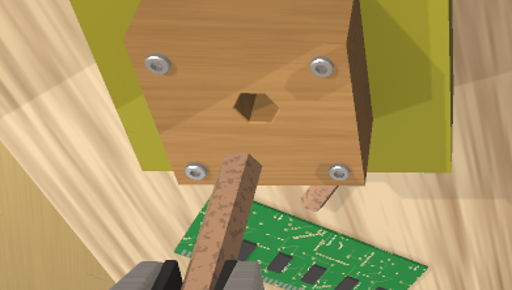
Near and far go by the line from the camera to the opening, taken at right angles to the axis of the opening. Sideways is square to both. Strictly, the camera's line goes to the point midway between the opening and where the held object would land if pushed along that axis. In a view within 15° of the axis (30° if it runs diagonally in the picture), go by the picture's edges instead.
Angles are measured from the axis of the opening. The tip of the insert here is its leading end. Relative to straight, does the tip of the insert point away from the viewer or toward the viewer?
away
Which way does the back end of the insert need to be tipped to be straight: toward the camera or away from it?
The back end needs to be tipped away from the camera.
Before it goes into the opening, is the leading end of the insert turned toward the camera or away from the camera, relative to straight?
away
